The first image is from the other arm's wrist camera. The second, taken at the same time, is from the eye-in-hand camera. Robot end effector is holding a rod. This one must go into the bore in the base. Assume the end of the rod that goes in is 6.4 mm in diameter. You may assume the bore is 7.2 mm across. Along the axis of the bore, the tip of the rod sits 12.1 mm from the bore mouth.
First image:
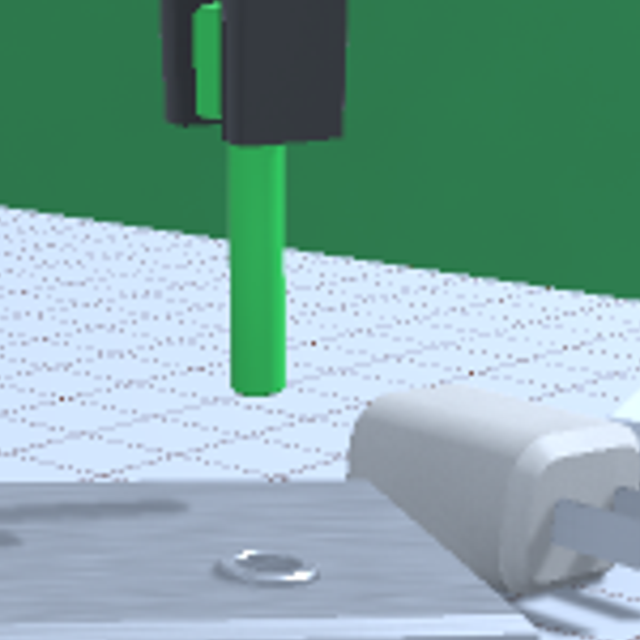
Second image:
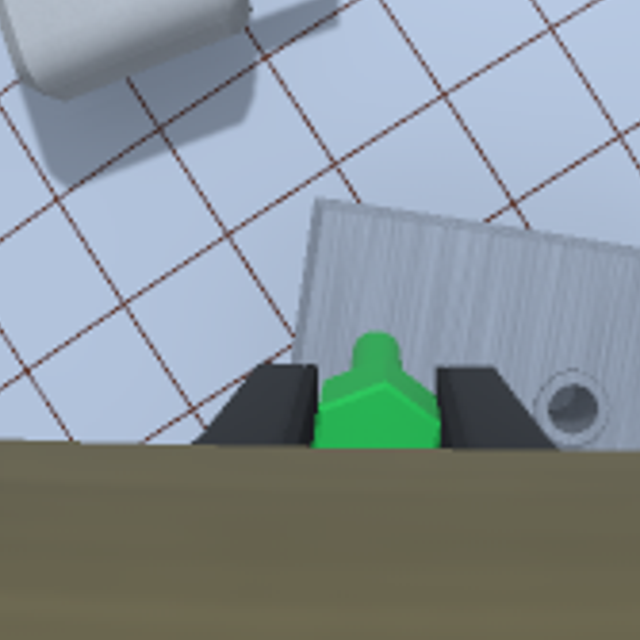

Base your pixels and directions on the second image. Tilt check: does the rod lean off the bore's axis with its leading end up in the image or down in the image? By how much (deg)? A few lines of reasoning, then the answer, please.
Leading end at (376, 353)
30 mm back along its center line: (375, 415)
If it were straight, that would be at (372, 391)
The difference has a component of 24.7 px down in the image
At about 9.46 px/mm, that's 24.7 / 9.46 = 2.6 mm
Its back end leans asin(2.6 / 30) = 5° that way, so its leading end points up in the image
Answer: Up, 5°
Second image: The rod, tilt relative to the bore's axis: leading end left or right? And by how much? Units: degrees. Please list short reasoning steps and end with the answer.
Leading end at (376, 353)
30 mm back along its center line: (375, 415)
If it were straight, that would be at (372, 391)
The difference has a component of 2.7 px right
At about 9.61 px/mm, that's 2.7 / 9.61 = 0.3 mm
Its back end leans asin(0.3 / 30) = 1° that way, so its leading end points left
Answer: Left, 1°
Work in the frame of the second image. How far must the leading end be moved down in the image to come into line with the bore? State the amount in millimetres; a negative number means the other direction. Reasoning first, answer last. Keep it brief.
Leading end at (376, 353), bore at (573, 410)
Gap along the axis ≈ 12.1 mm
Pushed straight in, it lands at (377, 342)
Its miss has a component of 67.3 px up in the image
Scale that way ≈ 6.94 px/mm
Offset = 67.3 / 6.94 = 9.7 mm
Answer: 9.7
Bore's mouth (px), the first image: (267, 562)
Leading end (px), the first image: (258, 391)
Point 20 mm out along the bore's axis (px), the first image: (281, 375)
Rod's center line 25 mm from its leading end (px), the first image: (256, 171)
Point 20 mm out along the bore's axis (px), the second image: (599, 438)
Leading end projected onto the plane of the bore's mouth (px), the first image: (251, 491)
